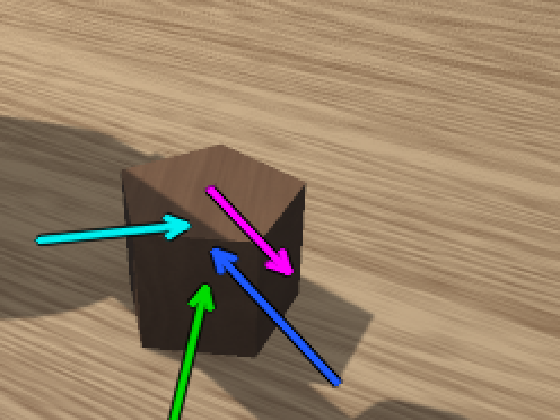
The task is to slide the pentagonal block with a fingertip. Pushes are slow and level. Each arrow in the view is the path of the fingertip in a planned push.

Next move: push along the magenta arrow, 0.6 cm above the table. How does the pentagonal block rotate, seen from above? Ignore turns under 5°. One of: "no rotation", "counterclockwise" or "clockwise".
clockwise
